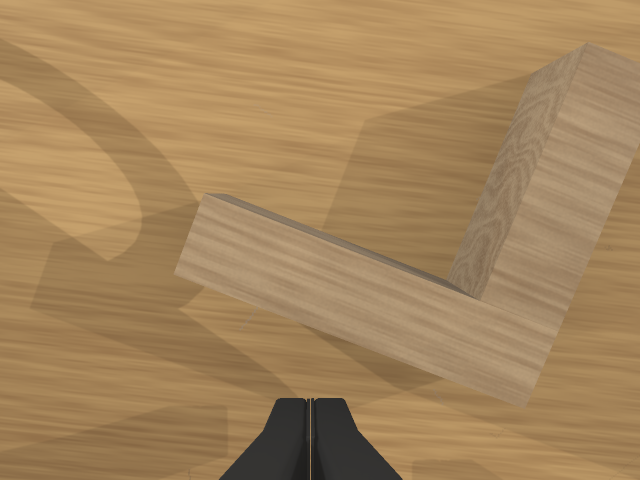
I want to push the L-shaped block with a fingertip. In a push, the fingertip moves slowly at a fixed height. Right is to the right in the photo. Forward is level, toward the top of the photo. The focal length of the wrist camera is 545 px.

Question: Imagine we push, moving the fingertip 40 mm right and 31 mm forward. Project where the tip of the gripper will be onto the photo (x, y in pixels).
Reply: (457, 318)

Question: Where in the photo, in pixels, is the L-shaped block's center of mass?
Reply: (437, 249)

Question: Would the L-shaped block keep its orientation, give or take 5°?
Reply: No.

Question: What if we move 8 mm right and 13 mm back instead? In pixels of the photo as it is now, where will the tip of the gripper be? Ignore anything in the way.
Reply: (341, 474)
